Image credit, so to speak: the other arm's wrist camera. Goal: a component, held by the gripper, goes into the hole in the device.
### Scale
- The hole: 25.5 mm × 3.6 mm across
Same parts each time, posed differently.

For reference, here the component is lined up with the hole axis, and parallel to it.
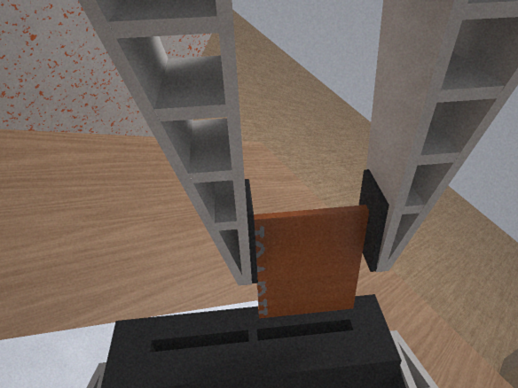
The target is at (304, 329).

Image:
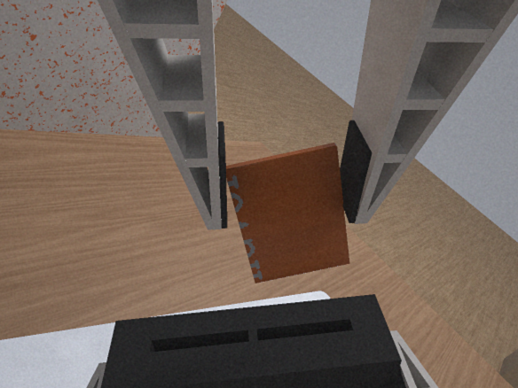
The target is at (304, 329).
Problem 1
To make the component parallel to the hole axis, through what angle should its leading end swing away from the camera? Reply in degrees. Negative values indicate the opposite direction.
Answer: 6
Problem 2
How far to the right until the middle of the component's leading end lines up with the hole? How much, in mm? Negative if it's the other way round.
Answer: 1
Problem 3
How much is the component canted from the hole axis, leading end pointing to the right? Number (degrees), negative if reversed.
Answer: 10
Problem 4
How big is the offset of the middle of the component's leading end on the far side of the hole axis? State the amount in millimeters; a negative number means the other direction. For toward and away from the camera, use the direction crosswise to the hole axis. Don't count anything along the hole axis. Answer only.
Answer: 5

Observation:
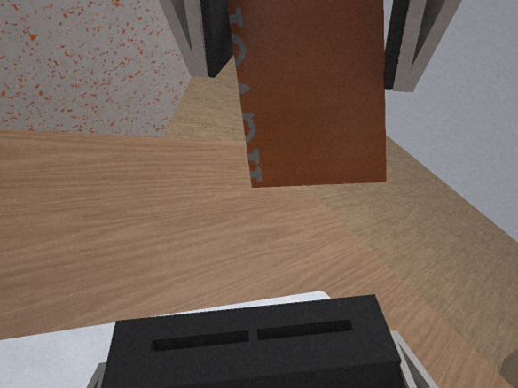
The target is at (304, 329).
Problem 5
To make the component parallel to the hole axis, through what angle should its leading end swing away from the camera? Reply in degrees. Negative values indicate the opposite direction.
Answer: 18
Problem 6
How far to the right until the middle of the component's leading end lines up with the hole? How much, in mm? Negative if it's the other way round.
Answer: -1
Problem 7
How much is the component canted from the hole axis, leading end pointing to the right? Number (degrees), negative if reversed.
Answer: 7
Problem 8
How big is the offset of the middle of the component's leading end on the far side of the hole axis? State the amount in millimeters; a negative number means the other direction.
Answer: -5

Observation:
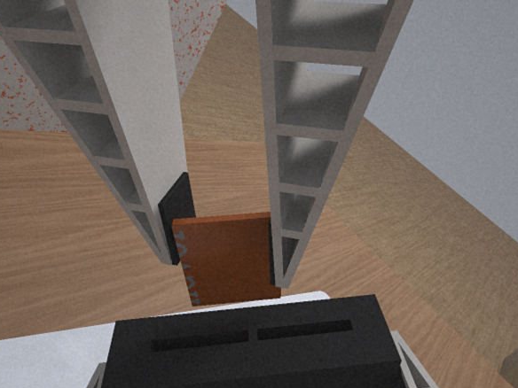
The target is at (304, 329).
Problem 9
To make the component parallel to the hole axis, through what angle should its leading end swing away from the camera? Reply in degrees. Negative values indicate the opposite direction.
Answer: -7
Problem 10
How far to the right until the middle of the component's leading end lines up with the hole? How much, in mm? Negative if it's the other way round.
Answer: 18
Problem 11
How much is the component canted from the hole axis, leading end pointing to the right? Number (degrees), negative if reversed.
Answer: -1
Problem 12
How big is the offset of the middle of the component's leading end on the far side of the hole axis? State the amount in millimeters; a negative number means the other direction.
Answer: 7

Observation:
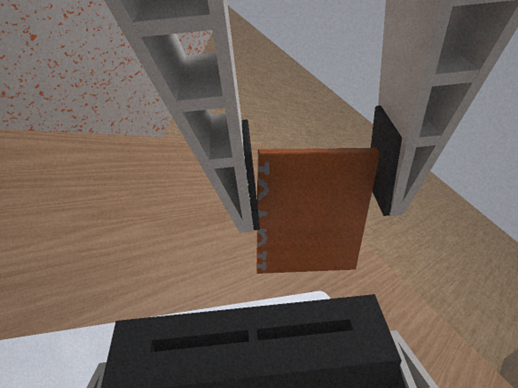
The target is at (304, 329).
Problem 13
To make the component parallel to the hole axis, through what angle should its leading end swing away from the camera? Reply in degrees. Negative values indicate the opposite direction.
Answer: 3
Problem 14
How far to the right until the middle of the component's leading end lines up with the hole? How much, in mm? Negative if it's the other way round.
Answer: 0
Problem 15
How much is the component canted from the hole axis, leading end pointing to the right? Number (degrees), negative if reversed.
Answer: -3
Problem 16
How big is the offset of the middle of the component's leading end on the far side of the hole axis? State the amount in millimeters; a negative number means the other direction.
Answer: 3

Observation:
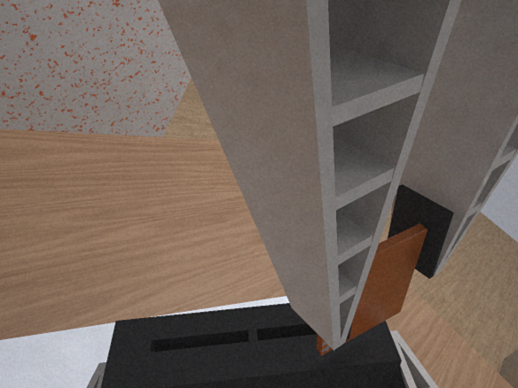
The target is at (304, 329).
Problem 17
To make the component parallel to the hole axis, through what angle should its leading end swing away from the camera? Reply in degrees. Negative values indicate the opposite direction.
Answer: -7
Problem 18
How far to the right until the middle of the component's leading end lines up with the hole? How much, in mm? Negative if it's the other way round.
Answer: -14
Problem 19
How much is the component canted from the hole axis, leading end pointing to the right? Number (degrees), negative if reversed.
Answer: 0
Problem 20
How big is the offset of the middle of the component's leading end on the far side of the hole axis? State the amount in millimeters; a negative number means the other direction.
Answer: -1

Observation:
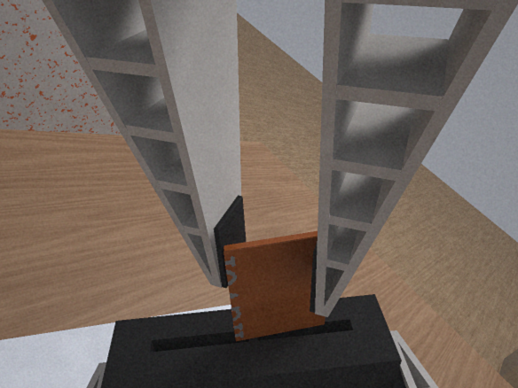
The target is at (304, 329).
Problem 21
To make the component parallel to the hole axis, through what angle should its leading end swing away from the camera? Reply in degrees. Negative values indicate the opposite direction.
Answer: 1
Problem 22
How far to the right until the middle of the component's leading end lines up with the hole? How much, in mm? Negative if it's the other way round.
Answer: 7
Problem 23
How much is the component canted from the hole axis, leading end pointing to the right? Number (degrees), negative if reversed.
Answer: 1
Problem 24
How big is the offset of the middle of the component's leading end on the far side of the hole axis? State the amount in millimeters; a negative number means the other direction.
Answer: -1

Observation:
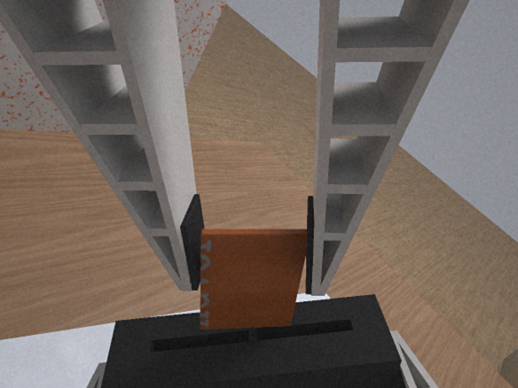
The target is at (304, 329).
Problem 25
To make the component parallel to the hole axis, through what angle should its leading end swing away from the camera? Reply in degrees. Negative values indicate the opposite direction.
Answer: 2
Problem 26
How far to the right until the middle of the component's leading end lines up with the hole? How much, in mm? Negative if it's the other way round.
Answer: 16
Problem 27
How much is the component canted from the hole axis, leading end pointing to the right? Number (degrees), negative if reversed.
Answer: -8
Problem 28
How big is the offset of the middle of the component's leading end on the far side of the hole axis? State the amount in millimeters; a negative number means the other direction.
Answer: 1
